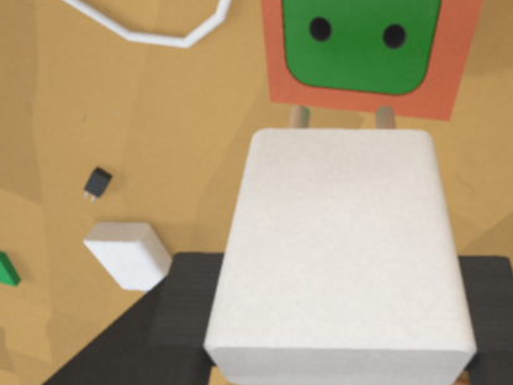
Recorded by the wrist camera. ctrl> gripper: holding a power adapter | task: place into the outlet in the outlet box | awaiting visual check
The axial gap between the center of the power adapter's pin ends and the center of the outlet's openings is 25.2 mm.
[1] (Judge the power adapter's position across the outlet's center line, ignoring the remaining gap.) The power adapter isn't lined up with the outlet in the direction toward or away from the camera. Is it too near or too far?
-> Too far
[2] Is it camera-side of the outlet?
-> No.
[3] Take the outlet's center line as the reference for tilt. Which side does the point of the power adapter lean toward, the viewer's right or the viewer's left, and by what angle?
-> The viewer's left, 8°
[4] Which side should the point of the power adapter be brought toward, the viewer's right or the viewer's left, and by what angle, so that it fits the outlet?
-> The viewer's right, 8°
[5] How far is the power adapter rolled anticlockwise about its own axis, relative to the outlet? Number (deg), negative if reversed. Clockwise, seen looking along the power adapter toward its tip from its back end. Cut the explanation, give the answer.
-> 2
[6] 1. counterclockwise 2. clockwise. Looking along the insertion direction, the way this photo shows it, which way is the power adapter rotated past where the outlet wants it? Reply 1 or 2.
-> 1
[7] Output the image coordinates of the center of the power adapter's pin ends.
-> (342, 112)
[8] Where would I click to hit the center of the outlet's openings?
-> (357, 33)
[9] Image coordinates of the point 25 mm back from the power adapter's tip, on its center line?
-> (341, 191)
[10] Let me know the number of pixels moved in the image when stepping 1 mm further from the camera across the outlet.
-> 4.2
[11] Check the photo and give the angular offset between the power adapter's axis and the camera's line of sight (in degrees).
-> 34
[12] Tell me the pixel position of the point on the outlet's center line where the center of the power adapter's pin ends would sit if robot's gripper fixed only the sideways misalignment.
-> (344, 77)
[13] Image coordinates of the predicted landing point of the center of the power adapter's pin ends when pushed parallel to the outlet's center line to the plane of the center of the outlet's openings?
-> (355, 65)
